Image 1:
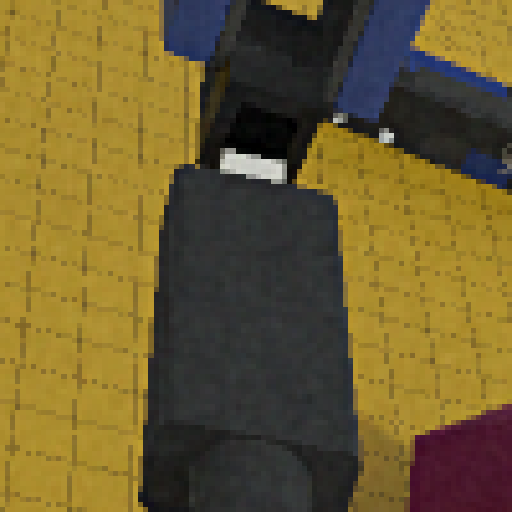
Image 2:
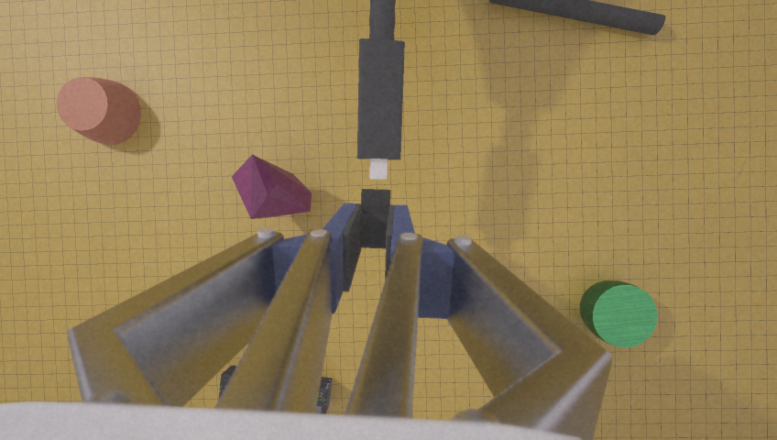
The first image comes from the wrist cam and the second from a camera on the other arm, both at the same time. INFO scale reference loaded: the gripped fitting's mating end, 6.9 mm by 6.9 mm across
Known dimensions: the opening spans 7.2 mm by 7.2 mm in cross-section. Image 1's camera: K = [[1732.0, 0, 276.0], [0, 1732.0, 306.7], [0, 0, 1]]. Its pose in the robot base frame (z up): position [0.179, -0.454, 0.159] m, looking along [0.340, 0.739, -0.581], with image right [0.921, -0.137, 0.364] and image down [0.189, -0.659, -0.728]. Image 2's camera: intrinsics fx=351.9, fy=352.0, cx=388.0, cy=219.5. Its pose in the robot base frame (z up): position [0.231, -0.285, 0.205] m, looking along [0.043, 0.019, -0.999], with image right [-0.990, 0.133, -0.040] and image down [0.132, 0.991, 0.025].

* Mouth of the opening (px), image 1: (260, 137)
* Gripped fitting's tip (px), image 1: (247, 181)
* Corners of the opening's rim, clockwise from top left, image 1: (241, 101), (301, 121), (278, 172), (220, 153)
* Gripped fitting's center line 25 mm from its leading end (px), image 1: (248, 300)
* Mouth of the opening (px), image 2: (376, 189)
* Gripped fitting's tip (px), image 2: (378, 179)
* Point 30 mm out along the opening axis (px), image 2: (378, 115)
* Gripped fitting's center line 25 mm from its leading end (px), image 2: (379, 118)
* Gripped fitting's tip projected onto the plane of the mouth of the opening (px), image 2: (377, 189)
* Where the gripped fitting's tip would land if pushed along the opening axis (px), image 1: (247, 162)
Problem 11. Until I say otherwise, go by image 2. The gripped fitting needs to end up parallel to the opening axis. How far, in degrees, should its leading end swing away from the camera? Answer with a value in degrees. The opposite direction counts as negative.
-2
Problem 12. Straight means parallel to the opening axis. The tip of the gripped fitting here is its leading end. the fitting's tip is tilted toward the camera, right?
no
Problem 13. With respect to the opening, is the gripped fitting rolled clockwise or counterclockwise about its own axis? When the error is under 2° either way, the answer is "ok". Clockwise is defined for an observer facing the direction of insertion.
Counterclockwise
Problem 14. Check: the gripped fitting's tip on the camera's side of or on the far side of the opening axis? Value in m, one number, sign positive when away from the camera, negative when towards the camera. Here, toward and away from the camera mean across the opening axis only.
0.0035
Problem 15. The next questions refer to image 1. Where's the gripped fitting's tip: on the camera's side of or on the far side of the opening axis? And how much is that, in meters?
0.0032 m to the far side
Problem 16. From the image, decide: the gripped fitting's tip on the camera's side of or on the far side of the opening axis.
Far side
